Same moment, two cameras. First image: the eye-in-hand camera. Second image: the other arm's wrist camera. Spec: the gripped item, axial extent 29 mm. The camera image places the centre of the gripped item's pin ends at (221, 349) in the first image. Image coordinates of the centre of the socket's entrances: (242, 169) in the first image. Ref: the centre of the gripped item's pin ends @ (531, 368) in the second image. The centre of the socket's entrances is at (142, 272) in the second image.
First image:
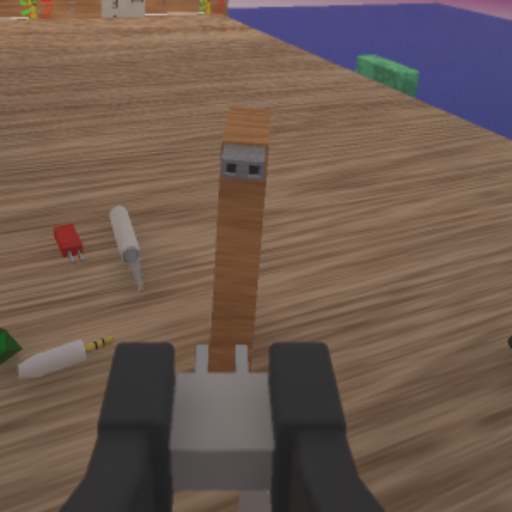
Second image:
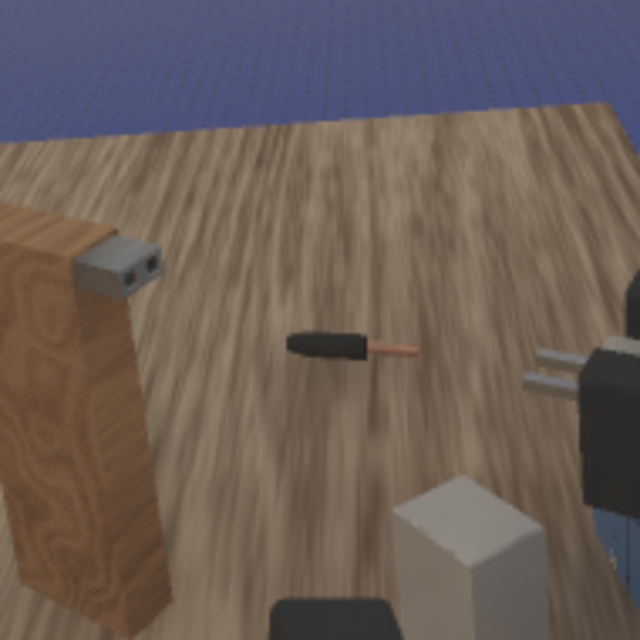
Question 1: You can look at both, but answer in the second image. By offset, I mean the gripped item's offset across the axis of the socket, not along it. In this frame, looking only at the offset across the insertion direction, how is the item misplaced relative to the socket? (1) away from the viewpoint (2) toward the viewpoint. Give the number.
1

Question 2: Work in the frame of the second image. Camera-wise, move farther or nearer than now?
Nearer

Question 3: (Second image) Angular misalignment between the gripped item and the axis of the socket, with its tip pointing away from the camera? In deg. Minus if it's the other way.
-4.5

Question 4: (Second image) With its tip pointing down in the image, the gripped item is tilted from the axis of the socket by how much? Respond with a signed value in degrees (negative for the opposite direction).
2.6
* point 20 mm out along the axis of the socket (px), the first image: (238, 196)
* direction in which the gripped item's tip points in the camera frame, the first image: [0.00, -0.32, 0.95]
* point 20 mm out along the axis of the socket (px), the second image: (213, 290)
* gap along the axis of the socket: 90 mm
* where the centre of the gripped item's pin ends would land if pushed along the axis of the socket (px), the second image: (145, 271)
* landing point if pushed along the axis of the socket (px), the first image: (245, 171)

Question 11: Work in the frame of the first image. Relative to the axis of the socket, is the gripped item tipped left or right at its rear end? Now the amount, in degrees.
5.2° right

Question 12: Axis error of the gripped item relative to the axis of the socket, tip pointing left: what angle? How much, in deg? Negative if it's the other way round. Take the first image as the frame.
5.2

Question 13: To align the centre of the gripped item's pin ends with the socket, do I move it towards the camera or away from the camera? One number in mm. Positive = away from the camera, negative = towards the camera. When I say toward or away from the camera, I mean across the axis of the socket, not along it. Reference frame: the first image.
0
